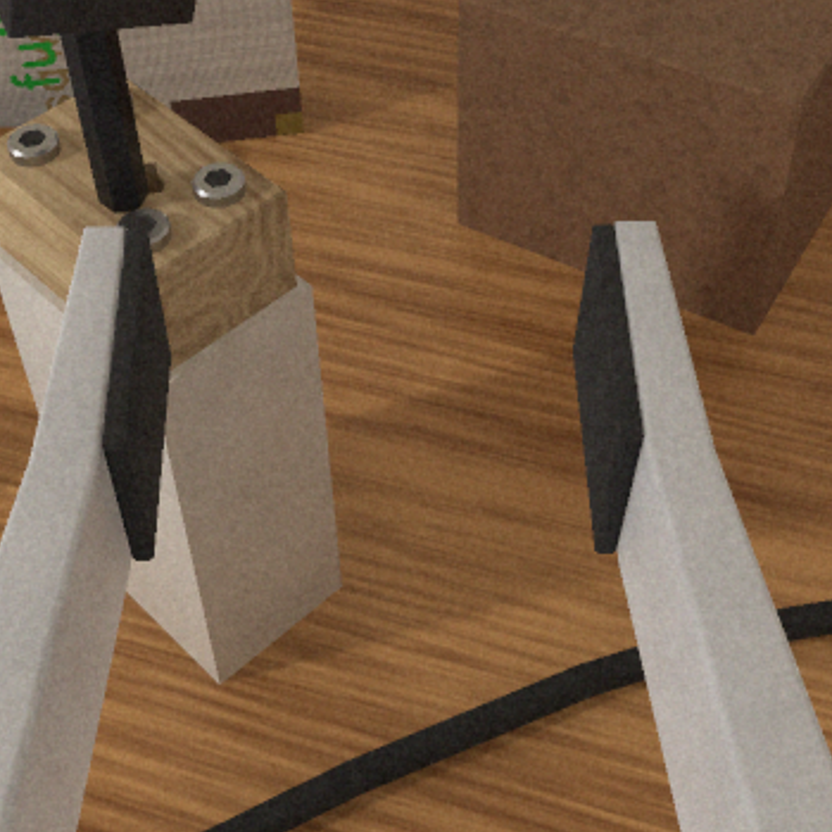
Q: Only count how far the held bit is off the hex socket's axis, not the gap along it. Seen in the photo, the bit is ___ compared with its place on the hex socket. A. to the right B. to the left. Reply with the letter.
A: B
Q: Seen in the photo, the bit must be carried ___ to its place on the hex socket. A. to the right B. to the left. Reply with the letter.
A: A
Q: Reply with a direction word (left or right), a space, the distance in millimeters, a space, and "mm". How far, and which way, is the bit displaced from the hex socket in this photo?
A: left 3 mm
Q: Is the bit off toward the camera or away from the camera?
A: toward the camera
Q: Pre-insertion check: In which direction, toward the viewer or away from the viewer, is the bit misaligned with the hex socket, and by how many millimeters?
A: Toward the viewer, 3 mm
